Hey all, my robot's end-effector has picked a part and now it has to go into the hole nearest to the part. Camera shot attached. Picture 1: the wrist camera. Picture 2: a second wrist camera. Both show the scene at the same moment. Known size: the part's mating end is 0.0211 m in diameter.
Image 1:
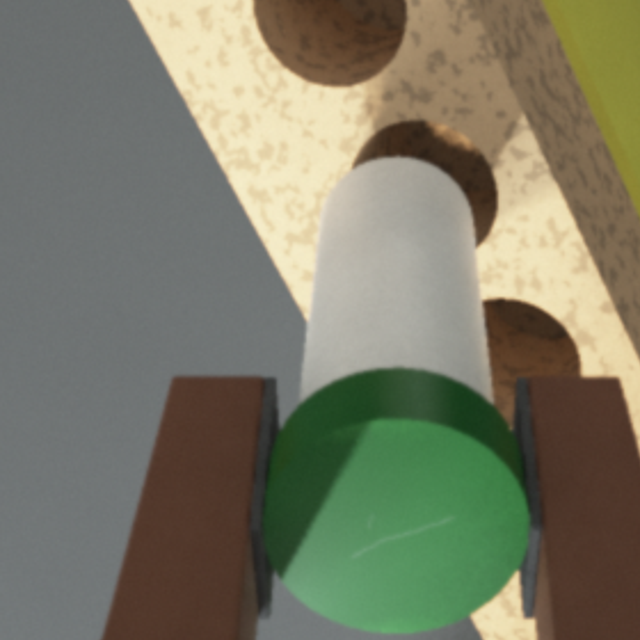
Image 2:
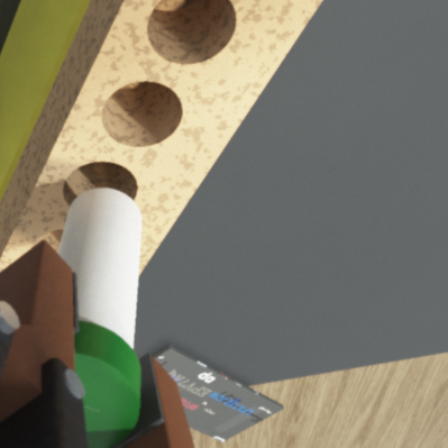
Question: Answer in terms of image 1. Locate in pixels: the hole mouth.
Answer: (422, 194)
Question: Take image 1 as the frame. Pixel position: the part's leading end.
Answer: (396, 226)
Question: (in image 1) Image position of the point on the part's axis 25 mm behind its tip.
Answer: (396, 312)
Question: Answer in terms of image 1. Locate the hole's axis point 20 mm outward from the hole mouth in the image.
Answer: (383, 250)
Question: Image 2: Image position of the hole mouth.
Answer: (100, 190)
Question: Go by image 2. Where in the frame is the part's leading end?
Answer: (104, 218)
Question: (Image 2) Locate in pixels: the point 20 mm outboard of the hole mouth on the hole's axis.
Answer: (105, 239)
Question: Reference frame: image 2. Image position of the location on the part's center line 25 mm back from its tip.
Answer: (96, 270)
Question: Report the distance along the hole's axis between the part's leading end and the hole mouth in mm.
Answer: 11.6 mm
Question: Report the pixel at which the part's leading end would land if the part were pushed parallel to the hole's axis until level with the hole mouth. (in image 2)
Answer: (102, 191)
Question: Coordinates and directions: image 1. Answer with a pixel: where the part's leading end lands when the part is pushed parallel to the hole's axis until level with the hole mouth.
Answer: (418, 195)
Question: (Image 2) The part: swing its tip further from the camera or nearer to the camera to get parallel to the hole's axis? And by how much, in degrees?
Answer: nearer, 13.8°
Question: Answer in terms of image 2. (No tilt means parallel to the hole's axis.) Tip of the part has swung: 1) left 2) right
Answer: 2
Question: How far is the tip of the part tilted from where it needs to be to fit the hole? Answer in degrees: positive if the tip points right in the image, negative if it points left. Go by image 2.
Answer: +8.1°
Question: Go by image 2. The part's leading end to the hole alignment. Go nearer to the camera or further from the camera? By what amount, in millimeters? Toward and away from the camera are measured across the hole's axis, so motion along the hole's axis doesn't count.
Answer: nearer, 0.5 mm
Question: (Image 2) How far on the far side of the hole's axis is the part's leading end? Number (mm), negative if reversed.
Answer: 0.5
